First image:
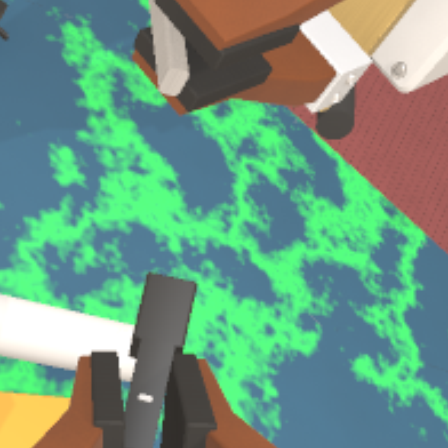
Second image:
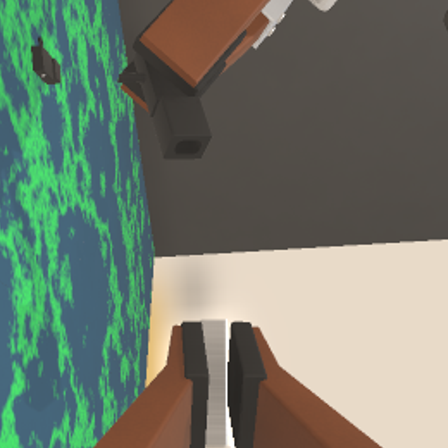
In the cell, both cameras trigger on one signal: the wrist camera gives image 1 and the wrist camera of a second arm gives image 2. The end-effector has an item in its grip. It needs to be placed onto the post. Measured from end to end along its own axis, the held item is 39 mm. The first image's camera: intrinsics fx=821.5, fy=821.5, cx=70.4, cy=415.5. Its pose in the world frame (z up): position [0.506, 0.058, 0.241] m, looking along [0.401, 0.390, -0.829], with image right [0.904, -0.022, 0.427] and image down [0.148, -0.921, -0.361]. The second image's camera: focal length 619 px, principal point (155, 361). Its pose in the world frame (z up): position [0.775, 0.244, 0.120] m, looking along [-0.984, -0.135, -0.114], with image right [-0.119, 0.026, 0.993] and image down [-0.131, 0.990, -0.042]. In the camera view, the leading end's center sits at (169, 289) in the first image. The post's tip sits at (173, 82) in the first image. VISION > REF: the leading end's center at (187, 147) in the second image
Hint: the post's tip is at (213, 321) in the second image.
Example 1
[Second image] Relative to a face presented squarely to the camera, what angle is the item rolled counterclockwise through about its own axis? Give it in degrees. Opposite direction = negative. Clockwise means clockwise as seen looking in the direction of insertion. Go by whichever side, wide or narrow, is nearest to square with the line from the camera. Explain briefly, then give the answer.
Across its leading end, its midline runs from (167, 147) to (207, 147)
Square to the camera, that would run from (167, 155) to (208, 140)
So it's rolled about 30° counterclockwise
Answer: +30
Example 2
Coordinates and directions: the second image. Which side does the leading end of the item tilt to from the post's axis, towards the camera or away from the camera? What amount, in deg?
towards, 11°
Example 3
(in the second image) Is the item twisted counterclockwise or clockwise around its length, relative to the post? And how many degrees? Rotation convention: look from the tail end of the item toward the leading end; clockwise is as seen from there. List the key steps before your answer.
Across its leading end, its midline runs from (167, 147) to (207, 147)
Matched to the post, that would run from (166, 152) to (208, 143)
So it's rolled about 18° counterclockwise
Answer: counterclockwise, 18°
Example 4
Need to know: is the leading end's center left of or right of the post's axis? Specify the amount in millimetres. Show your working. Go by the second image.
Leading end at (187, 147), post at (213, 321)
Gap along the axis ≈ 55.0 mm
Pushed straight on, it lands at (186, 323)
Its miss has a component of 26.6 px left
Scale that way ≈ 3.41 px/mm
Offset = 26.6 / 3.41 = 7.8 mm
Answer: left, 7.8 mm
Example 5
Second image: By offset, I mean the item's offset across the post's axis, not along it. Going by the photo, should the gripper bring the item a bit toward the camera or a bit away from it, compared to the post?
A bit toward the camera, 2.5 mm.
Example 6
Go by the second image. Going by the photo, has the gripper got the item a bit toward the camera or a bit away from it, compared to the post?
A bit away from the camera, 2.5 mm.
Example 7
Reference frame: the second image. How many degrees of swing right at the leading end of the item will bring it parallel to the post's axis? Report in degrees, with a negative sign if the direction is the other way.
-15
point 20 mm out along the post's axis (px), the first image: (181, 145)
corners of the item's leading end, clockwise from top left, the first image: (147, 270), (198, 282), (189, 306), (142, 295)
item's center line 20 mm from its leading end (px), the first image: (150, 373)
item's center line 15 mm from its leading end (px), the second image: (175, 109)
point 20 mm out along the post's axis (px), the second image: (213, 255)
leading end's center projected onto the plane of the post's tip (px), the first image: (149, 102)
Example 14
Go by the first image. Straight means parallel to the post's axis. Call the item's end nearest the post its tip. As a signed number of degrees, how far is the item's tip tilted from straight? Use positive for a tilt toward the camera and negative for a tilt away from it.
+7°
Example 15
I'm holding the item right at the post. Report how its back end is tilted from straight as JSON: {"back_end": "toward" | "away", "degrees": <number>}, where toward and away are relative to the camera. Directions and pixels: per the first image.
{"back_end": "away", "degrees": 7}
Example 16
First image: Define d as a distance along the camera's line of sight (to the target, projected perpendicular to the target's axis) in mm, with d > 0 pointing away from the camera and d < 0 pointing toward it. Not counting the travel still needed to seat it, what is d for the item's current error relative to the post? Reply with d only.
5.2
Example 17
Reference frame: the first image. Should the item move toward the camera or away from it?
toward
